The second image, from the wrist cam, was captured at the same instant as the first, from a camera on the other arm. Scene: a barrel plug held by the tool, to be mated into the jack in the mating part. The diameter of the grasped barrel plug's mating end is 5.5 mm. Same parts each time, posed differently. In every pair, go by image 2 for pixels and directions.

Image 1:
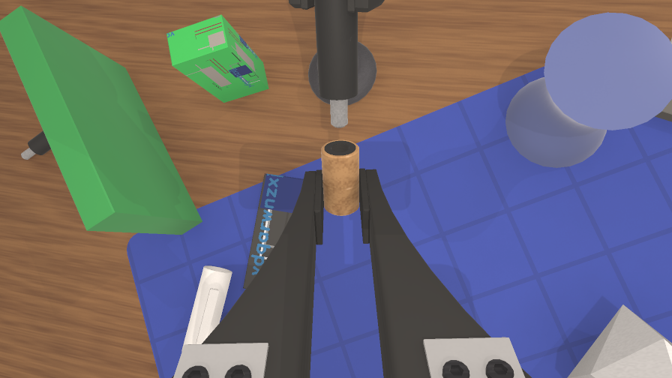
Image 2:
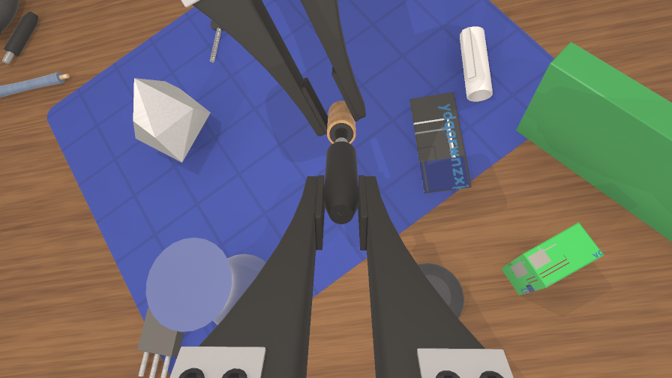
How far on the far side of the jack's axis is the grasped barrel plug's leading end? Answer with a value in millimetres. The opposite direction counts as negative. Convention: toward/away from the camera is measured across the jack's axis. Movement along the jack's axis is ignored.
0
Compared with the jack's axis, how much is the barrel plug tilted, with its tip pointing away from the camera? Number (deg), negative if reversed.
0
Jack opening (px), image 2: (341,134)
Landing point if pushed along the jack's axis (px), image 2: (341,134)

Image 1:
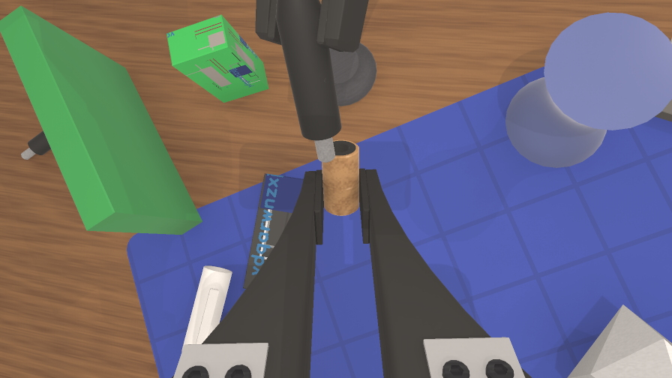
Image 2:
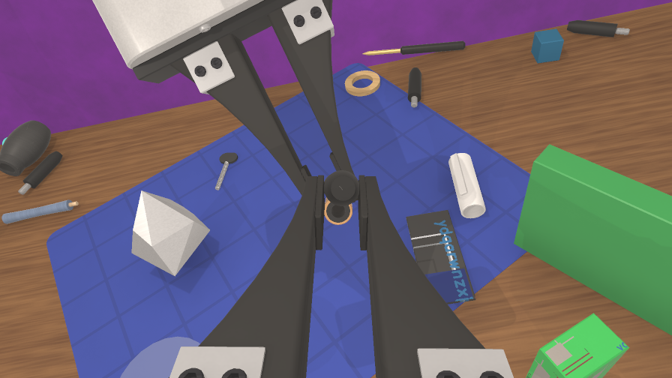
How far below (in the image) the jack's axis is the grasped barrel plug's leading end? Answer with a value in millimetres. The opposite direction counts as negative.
-11
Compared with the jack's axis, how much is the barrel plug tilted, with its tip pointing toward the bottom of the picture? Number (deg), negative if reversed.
9
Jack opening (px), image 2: (338,211)
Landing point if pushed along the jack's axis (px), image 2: (336,186)

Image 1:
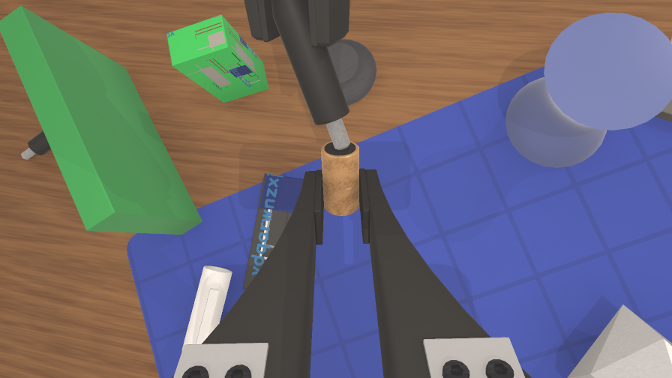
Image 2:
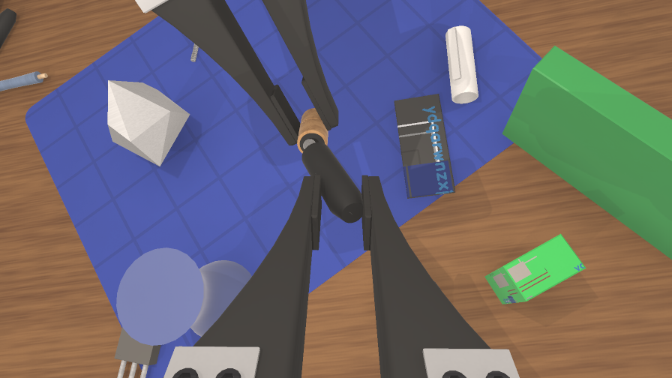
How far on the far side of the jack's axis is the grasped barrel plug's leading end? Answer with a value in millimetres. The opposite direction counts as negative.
0
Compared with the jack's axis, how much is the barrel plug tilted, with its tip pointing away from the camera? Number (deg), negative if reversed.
4
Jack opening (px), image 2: (312,144)
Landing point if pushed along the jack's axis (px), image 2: (308,143)

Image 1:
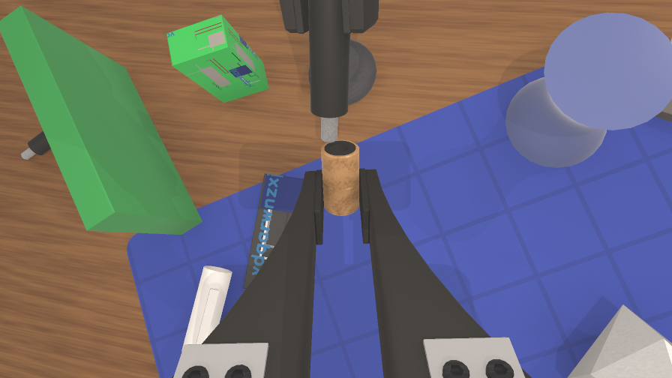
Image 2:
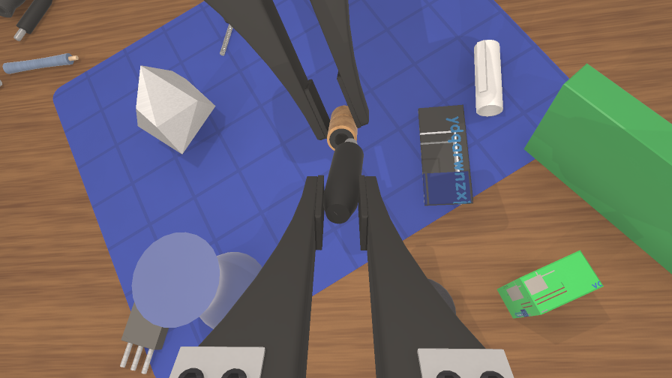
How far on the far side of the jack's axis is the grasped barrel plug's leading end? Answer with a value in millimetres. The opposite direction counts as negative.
0
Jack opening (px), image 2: (341,139)
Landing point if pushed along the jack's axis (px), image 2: (351,141)
